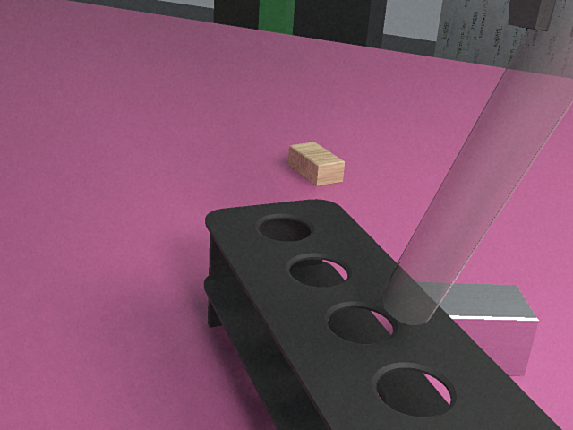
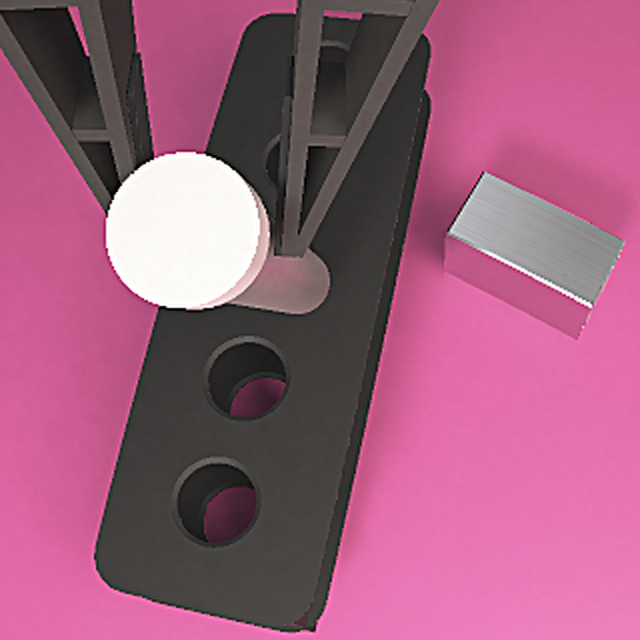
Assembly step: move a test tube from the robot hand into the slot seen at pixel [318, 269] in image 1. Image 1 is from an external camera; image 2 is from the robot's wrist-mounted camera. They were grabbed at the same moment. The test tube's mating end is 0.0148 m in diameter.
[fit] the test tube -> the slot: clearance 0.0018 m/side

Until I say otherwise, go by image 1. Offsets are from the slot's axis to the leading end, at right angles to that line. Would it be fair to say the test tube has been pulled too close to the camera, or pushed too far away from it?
pulled
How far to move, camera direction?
28 mm away from the camera.
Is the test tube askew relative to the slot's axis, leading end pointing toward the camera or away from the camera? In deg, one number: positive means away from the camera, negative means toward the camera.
16
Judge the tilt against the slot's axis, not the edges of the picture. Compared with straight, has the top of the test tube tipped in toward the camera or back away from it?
It has tipped 16 degrees in toward the camera.
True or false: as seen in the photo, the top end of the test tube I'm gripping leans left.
False
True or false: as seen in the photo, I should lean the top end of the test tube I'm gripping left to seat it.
True
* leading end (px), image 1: (405,304)
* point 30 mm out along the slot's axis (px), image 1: (327,181)
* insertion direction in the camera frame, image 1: [-0.07, 0.89, 0.44]
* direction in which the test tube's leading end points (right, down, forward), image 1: [-0.26, 0.69, 0.68]
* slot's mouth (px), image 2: (301,160)
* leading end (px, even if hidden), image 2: (297,281)
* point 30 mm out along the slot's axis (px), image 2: (284,91)
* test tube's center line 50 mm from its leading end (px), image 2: (261,265)
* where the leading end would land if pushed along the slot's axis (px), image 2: (302,297)
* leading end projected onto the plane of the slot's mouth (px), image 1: (400,332)
